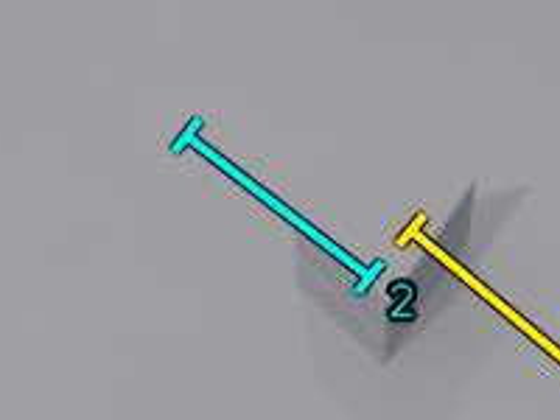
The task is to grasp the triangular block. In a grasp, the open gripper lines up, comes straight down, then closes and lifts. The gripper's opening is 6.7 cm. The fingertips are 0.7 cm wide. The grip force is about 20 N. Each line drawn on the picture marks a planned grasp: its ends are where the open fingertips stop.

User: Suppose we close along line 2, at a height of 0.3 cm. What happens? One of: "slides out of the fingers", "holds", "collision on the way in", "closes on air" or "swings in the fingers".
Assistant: collision on the way in
